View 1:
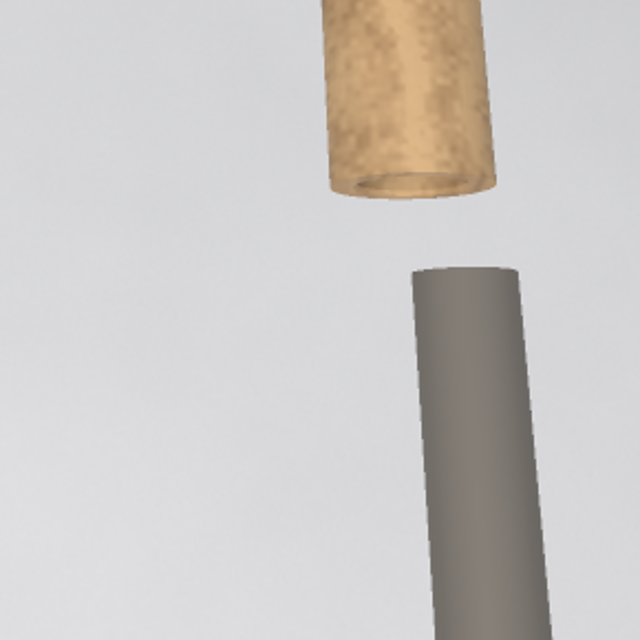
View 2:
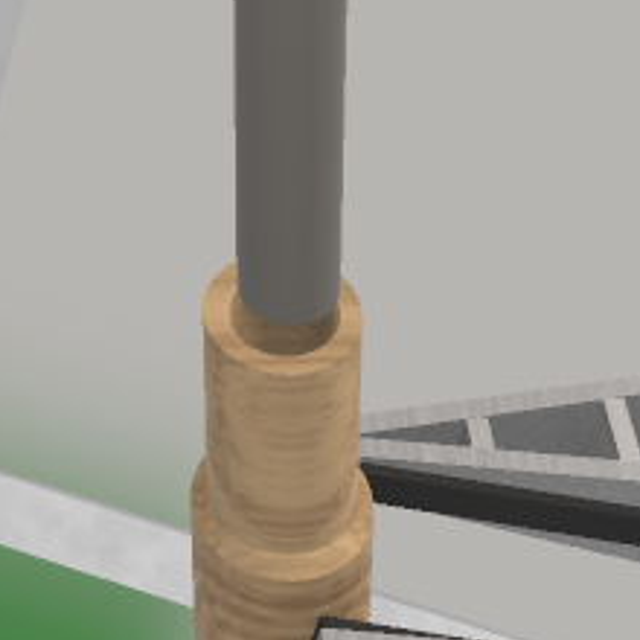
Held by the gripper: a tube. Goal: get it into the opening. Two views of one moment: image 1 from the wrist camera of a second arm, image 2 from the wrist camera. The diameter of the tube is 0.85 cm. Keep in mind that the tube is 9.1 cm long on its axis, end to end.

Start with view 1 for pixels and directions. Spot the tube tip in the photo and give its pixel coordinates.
(464, 272)
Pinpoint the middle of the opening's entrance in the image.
(412, 186)
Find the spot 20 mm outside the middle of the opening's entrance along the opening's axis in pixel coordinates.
(430, 449)
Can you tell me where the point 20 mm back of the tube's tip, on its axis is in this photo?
(486, 548)
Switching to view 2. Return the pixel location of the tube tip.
(288, 284)
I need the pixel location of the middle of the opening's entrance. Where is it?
(282, 311)
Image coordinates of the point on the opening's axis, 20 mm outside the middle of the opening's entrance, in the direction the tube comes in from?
(282, 133)
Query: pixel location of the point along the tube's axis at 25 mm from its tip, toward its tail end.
(289, 46)
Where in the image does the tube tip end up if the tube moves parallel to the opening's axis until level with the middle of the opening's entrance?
(287, 344)
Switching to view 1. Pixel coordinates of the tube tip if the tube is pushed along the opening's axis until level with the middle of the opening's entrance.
(457, 185)
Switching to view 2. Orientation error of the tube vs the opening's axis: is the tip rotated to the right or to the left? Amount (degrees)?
0.0°
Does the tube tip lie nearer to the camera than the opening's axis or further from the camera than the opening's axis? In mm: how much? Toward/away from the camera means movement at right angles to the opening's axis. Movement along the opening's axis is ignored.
Nearer, 4 mm
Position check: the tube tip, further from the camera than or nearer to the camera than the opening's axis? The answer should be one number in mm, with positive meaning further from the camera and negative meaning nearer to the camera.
-4
